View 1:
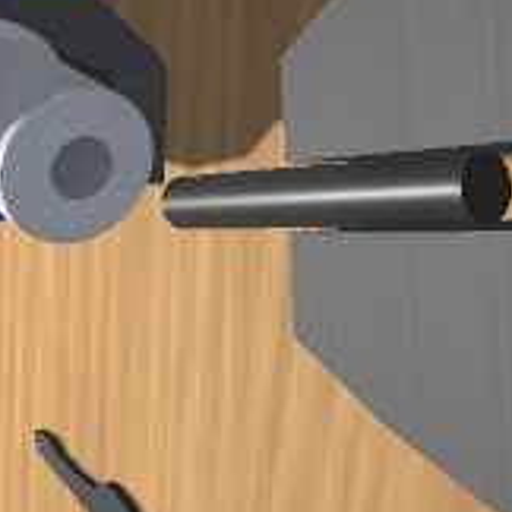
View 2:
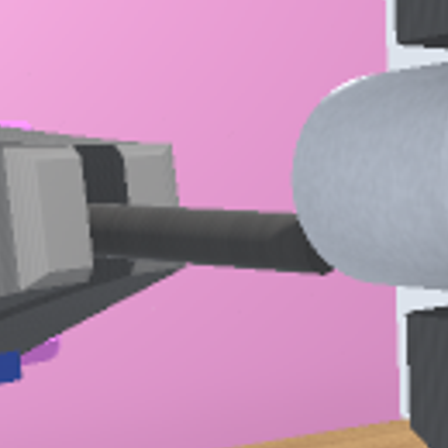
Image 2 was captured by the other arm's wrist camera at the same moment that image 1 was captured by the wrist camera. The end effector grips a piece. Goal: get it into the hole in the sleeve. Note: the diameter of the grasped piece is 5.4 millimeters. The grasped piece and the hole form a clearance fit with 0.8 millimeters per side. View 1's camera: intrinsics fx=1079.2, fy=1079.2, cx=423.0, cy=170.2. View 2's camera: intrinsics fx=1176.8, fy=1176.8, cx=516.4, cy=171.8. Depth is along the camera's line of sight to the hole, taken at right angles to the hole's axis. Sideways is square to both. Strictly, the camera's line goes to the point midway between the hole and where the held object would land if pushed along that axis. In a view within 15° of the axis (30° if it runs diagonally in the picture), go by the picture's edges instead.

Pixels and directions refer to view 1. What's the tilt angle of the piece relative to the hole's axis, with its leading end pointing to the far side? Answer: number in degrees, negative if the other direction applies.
15

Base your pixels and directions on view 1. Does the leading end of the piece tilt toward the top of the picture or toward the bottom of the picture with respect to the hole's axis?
Down

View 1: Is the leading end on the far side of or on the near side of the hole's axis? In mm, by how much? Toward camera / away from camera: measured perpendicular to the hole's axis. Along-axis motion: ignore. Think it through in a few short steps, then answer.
View 1: leading end at x=185, y=202, hole at x=82, y=168
View 2: leading end at x=324, y=244, hole at x=383, y=179
Let g be the gap along the axis, d the offset away from view 1's camera, and s the offset downward in view 1
s ≈ -2.7 mm
In view 1 it looks 10.1 mm out along the axis: 0.57 g + 0.82 d + 0.02 s = 10.1
In view 2 it looks 5.4 mm out along the axis: 0.53 g - 0.44 d - 0.72 s = 5.4
Solving: g = 10.7 mm, d = 5.0 mm
Final answer: Far side, 5.0 mm
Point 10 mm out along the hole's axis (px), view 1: x=132, y=201
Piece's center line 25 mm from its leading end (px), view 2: x=127, y=231
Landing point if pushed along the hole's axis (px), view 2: x=389, y=247
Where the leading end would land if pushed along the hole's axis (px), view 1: x=130, y=168
